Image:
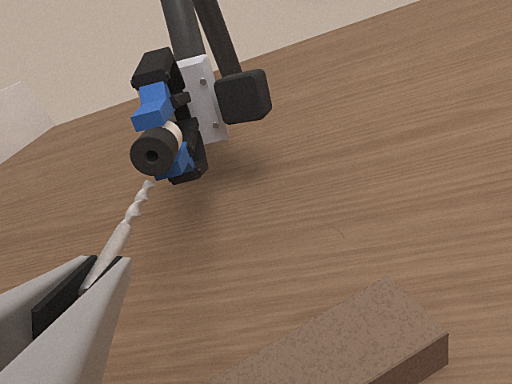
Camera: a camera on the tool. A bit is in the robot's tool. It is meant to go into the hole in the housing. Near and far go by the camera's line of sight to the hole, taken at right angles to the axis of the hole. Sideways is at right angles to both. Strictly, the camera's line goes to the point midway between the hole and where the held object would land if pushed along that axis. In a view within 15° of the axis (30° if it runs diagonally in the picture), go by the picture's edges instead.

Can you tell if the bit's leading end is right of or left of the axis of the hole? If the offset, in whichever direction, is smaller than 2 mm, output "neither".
right
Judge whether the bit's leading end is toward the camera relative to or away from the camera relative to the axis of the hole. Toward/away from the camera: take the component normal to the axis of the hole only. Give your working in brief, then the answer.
Leading end at (150, 184), hole at (151, 156)
Gap along the axis ≈ 9.6 mm
Pushed straight in, it lands at (154, 175)
Its miss has a component of 15.0 px away from the camera
Scale that way ≈ 1.99 px/mm
Offset = 15.0 / 1.99 = 7.5 mm
Answer: away
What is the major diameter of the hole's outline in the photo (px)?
13 px
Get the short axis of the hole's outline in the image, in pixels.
11 px
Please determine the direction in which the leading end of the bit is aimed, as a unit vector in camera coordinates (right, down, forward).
[-0.08, -0.42, 0.90]
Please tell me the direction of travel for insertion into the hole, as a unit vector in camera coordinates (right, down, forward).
[-0.08, -0.42, 0.90]
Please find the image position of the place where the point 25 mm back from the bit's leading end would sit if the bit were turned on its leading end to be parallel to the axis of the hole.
(135, 210)
